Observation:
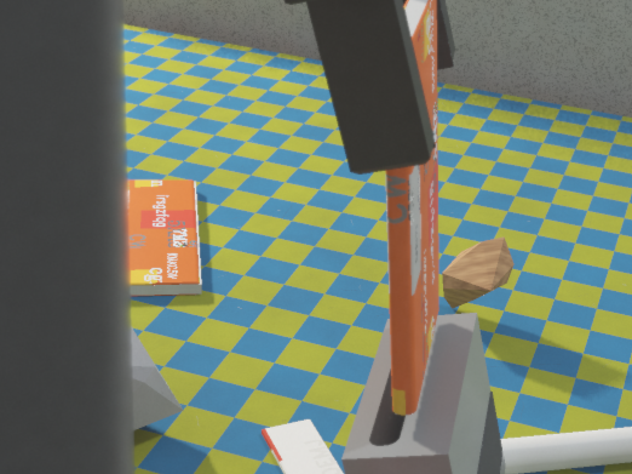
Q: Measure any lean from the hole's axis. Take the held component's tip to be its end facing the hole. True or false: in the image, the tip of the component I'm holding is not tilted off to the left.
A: False
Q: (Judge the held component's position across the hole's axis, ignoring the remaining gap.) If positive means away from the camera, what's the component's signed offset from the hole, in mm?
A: +4.4 mm
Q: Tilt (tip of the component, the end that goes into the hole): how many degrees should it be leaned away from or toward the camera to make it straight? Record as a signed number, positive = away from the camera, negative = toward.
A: -2°
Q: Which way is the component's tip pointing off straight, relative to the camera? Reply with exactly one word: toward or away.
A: away
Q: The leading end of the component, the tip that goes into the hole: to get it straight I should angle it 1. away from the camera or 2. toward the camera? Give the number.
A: 2
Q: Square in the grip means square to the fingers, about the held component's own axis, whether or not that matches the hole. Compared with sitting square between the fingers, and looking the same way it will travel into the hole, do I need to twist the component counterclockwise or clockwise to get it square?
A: counterclockwise
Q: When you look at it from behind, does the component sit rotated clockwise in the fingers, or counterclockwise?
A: clockwise
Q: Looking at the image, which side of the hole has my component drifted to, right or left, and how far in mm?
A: Right, 6.9 mm
